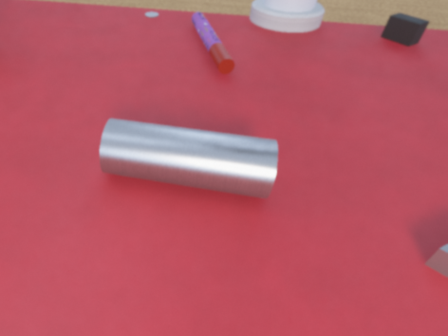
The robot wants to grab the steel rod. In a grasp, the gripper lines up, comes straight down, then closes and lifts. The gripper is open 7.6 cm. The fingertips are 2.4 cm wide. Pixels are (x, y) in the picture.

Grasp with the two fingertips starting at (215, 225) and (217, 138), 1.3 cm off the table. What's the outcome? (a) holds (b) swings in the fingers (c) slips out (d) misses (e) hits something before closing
a
